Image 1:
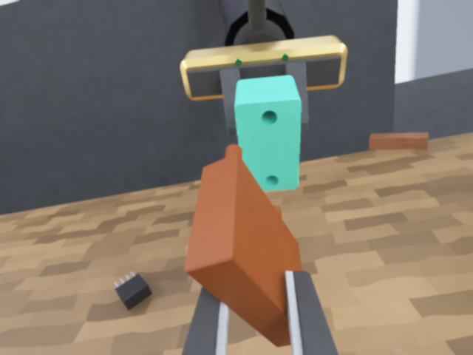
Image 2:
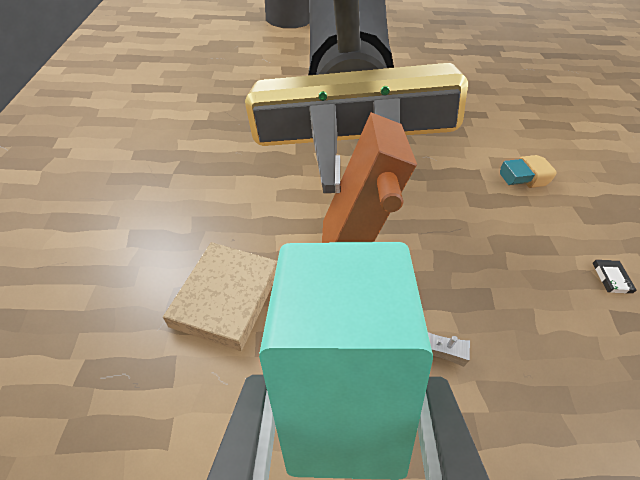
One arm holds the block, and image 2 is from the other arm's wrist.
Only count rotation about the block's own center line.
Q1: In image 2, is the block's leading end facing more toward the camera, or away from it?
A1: toward
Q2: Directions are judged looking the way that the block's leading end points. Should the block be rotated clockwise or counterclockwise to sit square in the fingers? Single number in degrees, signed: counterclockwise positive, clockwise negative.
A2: -25.4
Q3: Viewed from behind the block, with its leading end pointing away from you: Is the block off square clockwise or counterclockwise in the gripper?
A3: counterclockwise
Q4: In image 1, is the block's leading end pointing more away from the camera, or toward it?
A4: away
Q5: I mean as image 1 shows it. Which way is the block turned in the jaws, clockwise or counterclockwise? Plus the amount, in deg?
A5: counterclockwise, 25.4°
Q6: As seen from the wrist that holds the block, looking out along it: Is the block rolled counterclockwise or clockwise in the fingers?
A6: counterclockwise
